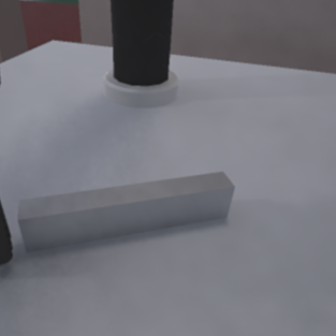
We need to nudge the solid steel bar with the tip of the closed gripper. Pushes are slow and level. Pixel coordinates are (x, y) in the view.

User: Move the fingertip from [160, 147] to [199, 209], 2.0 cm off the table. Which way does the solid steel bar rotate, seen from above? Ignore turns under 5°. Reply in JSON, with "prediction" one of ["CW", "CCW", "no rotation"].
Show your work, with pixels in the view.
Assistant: In the view, it goes mostly down.
The center of mass is at [130, 209]. Projected to the push's height, it's at [131, 201].
The push's line passes right of the center of mass.
Pushing down, right of the center of mass, turns it clockwise.
Answer: {"prediction": "CW"}
